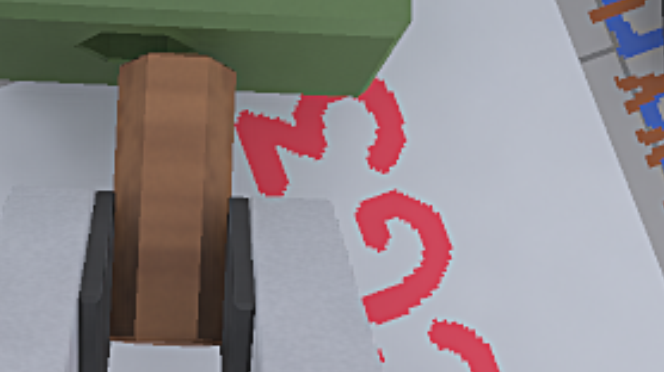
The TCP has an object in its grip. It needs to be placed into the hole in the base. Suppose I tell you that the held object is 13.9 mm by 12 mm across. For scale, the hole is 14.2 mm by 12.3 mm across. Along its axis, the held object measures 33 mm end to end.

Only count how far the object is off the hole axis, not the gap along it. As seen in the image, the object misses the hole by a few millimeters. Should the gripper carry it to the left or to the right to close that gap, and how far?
To the left, 5.0 mm
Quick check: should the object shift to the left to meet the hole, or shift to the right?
It should shift to the left.
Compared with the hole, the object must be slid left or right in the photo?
Left
